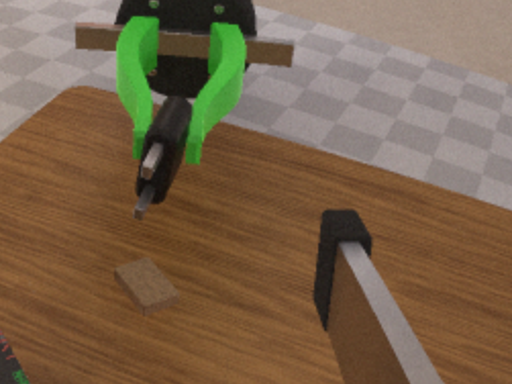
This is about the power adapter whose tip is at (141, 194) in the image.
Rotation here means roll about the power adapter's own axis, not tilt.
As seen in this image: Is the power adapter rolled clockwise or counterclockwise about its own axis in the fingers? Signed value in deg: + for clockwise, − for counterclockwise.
7
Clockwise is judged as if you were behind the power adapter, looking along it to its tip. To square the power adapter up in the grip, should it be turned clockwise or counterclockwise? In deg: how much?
7° clockwise
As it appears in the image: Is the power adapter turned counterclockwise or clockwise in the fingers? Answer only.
Clockwise
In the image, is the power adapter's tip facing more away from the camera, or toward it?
Toward
